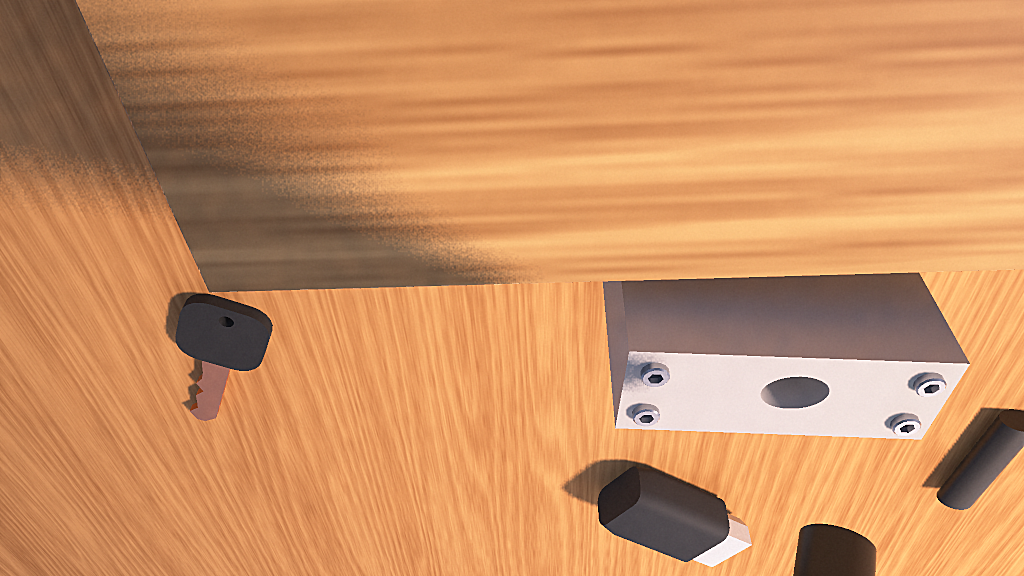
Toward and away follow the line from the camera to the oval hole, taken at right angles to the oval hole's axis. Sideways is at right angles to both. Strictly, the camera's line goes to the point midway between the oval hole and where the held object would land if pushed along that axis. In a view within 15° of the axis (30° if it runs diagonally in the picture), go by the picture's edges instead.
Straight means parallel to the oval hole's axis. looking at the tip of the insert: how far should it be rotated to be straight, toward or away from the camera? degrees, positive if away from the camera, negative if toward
-12°
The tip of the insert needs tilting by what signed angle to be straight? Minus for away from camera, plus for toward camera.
+12°
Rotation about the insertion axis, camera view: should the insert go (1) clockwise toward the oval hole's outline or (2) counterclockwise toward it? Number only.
1
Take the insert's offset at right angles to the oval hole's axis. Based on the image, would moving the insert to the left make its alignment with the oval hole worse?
Yes
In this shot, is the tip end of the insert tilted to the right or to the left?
It's tilted to the right.
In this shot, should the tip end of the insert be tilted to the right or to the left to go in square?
It should be tilted to the left.
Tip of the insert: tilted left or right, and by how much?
Right by 18°
